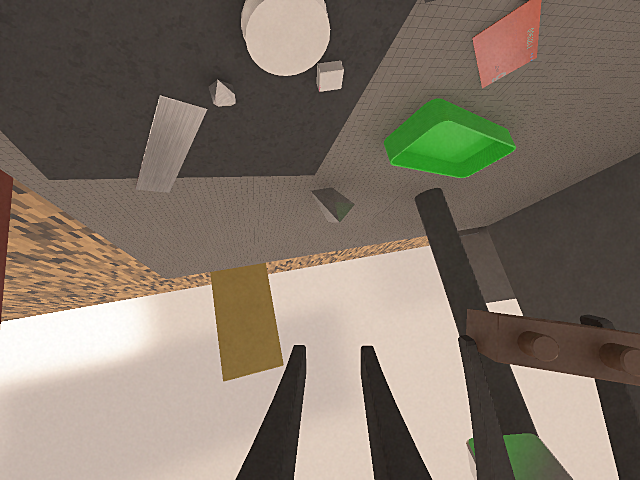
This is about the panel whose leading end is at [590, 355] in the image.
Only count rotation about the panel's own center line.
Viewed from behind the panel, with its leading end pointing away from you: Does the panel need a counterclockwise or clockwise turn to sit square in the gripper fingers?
clockwise

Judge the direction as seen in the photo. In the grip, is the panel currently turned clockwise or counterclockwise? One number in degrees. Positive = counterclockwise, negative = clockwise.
-19

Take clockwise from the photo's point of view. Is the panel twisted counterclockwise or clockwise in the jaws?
clockwise
